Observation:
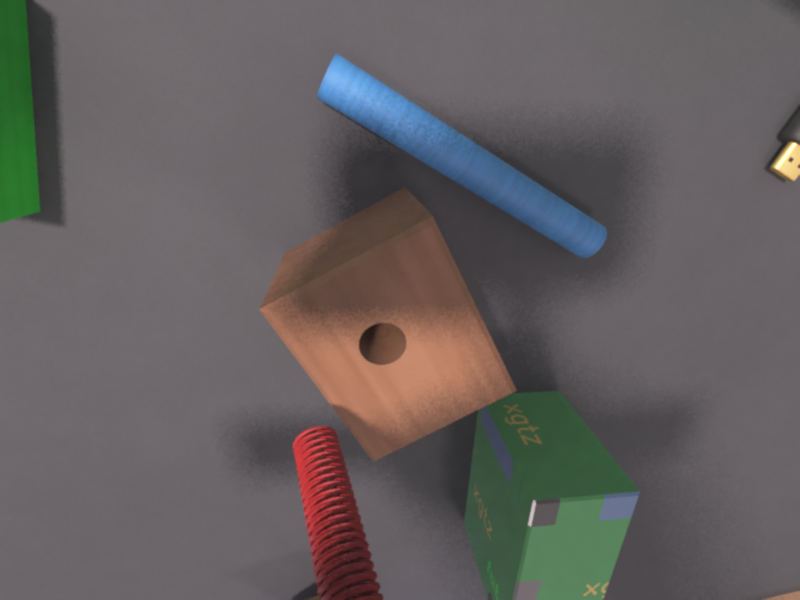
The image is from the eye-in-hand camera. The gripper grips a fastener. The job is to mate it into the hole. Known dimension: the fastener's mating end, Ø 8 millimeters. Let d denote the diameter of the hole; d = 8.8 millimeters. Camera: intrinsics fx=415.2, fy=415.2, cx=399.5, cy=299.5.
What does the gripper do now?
Tilt the fastener's tail end 13.1 degrees left and 11.6 degrees towards the camera, pivoting on its tip. Shift the fastener 12 mm right and 14 mm towards the camera. Then guide it straight in.
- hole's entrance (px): [382, 344]
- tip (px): [315, 440]
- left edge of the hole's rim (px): [358, 345]
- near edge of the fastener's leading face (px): [314, 425]
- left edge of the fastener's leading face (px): [292, 446]
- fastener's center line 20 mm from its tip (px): [341, 557]
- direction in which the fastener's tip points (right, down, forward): [-0.34, -0.55, 0.77]
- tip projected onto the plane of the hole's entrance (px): [317, 411]
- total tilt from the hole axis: 17.4 degrees
